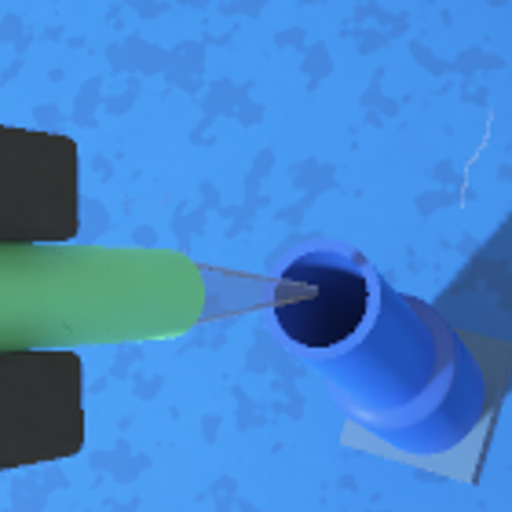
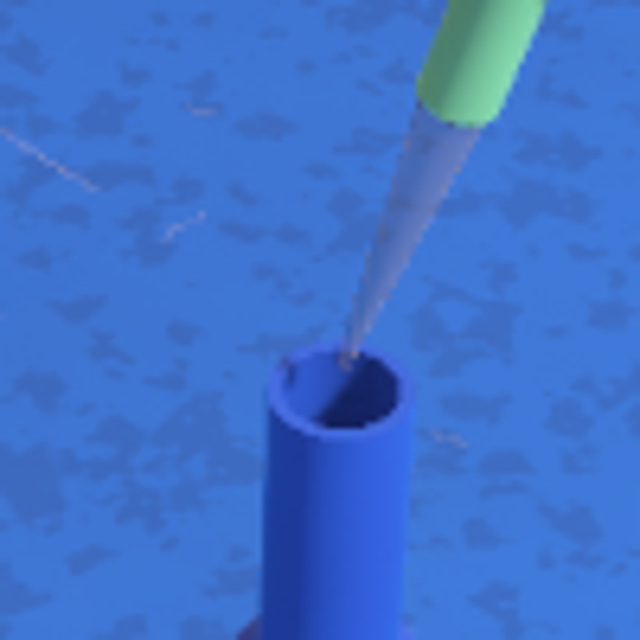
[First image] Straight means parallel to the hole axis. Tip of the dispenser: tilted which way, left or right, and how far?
8° to the right

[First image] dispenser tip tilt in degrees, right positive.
8

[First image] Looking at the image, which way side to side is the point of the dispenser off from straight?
Right

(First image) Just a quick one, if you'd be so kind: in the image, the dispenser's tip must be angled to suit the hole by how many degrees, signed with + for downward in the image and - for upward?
+13°

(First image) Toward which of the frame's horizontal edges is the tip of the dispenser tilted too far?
Toward the top edge
